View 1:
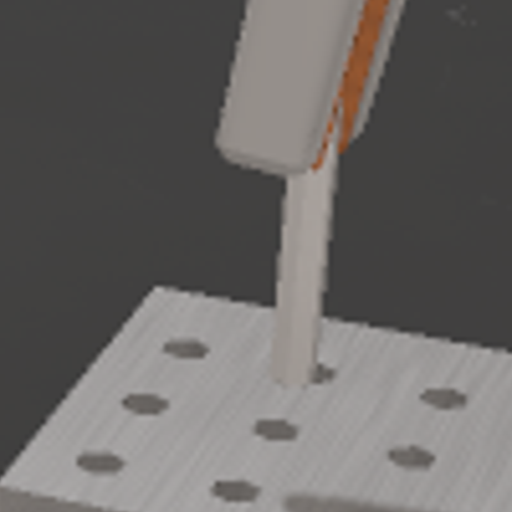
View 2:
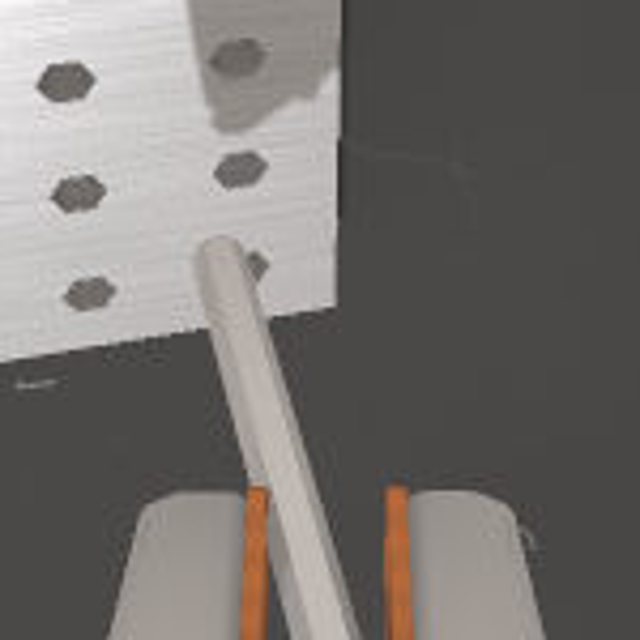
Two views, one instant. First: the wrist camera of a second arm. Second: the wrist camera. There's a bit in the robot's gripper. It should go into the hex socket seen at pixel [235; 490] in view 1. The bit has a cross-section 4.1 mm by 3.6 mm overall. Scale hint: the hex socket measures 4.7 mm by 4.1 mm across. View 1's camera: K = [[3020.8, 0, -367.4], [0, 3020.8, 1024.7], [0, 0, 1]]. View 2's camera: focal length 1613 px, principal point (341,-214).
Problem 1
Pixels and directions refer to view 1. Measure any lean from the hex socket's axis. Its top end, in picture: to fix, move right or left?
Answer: right
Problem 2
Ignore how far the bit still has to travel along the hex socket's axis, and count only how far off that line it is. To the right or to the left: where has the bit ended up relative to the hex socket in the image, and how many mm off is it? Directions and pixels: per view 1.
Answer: To the right, 3.5 mm
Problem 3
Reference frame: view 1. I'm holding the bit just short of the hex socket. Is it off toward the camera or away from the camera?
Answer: It's off away from the camera.
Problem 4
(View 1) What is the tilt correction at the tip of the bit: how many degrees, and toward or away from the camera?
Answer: 4° toward the camera
